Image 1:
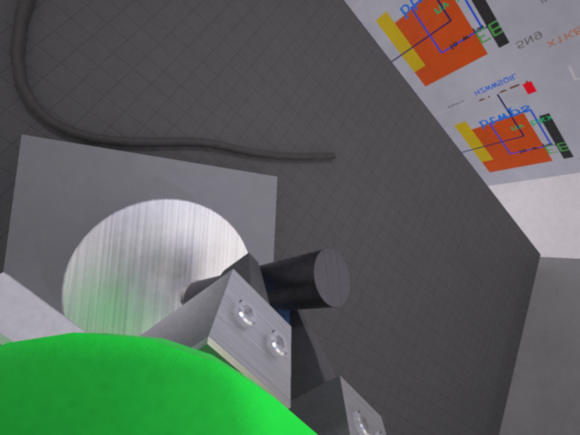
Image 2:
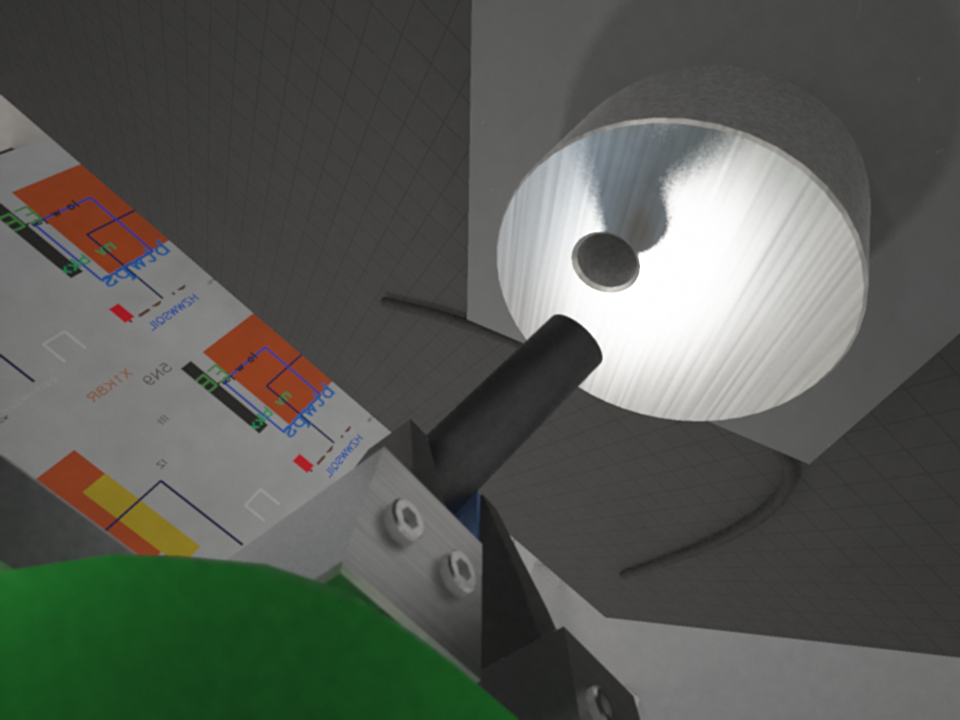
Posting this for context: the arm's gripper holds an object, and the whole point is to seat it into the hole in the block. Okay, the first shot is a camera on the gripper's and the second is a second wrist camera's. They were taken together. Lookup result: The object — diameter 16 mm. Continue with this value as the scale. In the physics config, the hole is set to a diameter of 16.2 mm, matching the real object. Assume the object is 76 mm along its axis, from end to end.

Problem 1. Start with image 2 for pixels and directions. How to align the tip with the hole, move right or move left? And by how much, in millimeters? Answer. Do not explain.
left, 3.8 mm
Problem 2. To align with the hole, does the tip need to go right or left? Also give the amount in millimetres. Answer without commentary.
left, 3.8 mm
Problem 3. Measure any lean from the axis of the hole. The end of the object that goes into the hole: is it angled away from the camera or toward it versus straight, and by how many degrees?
Toward the camera, 17°
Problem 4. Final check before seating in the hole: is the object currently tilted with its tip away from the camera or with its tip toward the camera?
It is tilted with its tip 17° toward the camera.
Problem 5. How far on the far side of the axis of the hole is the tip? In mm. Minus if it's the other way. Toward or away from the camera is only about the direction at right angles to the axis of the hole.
3.7
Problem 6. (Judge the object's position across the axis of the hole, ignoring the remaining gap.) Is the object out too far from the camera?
Yes
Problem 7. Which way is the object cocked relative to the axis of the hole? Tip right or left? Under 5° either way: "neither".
right
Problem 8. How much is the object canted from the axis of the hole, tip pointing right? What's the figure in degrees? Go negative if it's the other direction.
12
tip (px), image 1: [200, 298]
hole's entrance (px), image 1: [196, 297]
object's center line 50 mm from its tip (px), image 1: [271, 286]
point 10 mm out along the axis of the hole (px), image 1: [199, 301]
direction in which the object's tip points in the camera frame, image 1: [-0.69, 0.27, 0.67]
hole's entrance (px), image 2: [604, 263]
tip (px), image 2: [575, 340]
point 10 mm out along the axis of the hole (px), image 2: [591, 285]
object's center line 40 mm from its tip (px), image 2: [452, 461]
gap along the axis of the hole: 25.6 mm
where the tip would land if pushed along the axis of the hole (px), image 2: [611, 280]
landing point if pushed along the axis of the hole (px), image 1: [191, 289]
